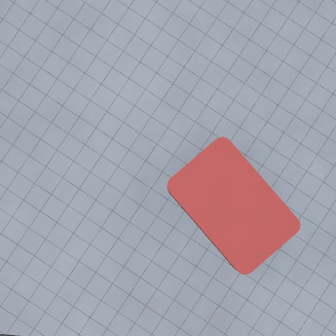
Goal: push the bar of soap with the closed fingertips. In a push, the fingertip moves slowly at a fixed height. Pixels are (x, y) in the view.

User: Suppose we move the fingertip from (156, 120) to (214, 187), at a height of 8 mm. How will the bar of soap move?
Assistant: It slides along with almost no turn.
